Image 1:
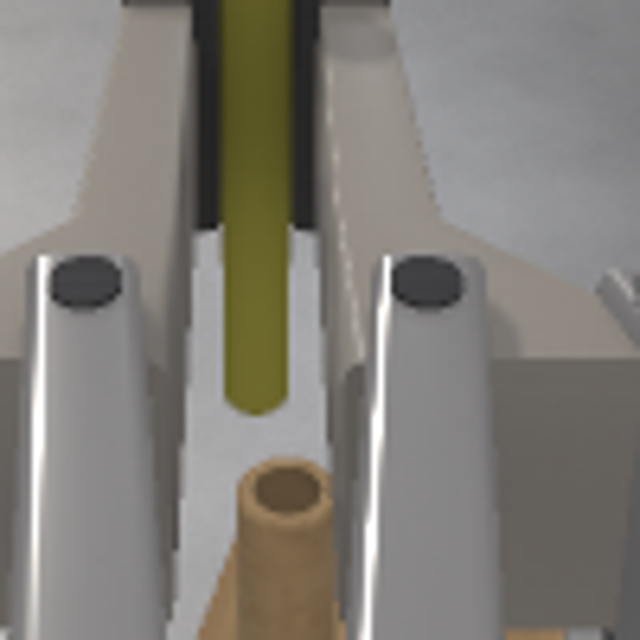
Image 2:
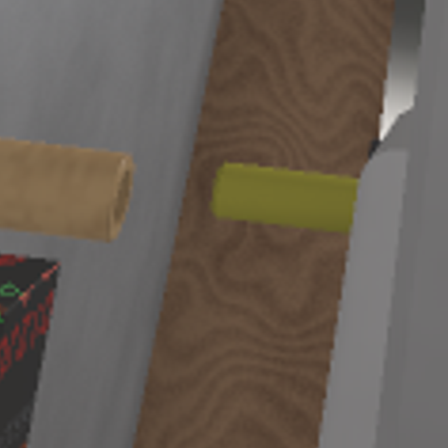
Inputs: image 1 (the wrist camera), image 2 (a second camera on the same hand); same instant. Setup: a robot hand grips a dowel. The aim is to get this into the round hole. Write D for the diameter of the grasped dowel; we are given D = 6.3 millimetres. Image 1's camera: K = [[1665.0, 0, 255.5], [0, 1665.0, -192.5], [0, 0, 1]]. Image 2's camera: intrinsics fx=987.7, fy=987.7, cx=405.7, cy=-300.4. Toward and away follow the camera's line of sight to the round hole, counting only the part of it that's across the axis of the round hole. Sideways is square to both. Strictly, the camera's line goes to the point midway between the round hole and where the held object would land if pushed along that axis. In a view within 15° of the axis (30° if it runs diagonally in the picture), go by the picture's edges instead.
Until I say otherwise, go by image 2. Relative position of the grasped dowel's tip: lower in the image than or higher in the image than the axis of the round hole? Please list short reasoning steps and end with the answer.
Leading end at (215, 188), round hole at (122, 197)
Gap along the axis ≈ 12.0 mm
Pushed straight in, it lands at (122, 177)
Its miss has a component of 20.3 px toward the top of the picture
Scale that way ≈ 8.86 px/mm
Offset = 20.3 / 8.86 = 2.3 mm
=> Higher
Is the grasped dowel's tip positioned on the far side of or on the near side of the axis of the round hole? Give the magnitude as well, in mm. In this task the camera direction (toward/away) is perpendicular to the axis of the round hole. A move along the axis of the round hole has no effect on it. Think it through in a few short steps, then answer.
Image 2: leading end at (215, 188), round hole at (122, 197)
Image 1: leading end at (256, 398), round hole at (287, 489)
Let g be the gap along the axis, d the offset away from image 2's camera, and s the offset downward in image 2
s ≈ -2.3 mm
In image 2 it looks 11.2 mm out along the axis: 0.98 g + 0.21 d = 11.2
In image 1 it looks 8.1 mm out along the axis: 0.75 g + 0.6 d - 0.27 s = 8.1
Solving: g = 12.0 mm, d = -2.5 mm
=> Near side, 2.5 mm
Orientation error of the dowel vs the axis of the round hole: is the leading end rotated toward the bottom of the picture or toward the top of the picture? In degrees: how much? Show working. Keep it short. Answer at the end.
Leading end at (215, 188)
10 mm back along its center line: (293, 198)
If it were straight, that would be at (293, 198)
The difference has a component of 0.0 px toward the bottom of the picture
At about 8.85 px/mm, that's 0.0 / 8.85 = 0.0 mm
Its back end leans asin(0.0 / 10) = 0° that way
=> 0 degrees
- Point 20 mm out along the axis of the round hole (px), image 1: (288, 320)
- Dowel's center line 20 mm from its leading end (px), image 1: (256, 220)
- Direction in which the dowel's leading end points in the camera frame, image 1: [0.00, 0.95, 0.33]
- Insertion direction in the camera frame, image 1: [0.00, 0.95, 0.33]
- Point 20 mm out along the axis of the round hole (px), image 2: (276, 216)
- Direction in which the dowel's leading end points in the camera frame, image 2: [-0.99, -0.12, 0.01]
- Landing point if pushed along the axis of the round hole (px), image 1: (256, 498)
